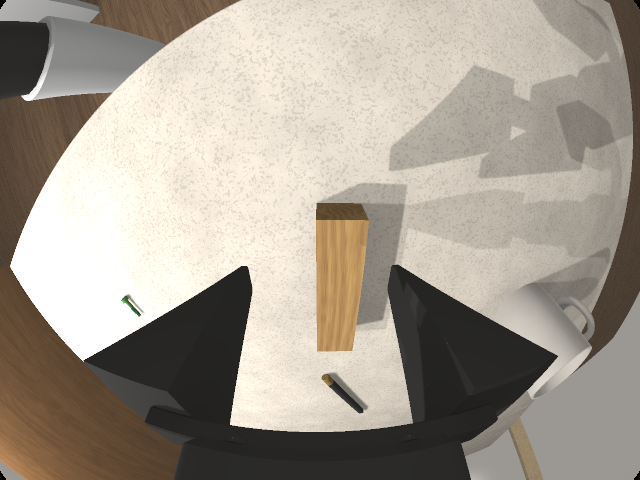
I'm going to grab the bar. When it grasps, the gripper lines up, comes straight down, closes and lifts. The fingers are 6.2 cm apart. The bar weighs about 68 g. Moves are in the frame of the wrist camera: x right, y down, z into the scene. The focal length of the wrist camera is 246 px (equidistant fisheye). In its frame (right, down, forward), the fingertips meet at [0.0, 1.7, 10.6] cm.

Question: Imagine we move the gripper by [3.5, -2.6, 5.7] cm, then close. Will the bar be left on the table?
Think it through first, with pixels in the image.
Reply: Open fingertips: [326, 226] and [415, 226]
Their height above the table: 1.2 cm
Way in: a finger hits the bar at [327, 246].
Answer: Yes

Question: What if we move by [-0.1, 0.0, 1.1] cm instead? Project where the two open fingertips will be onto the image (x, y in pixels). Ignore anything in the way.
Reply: [254, 274] and [381, 273]

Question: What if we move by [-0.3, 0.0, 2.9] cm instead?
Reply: [259, 270] and [369, 269]
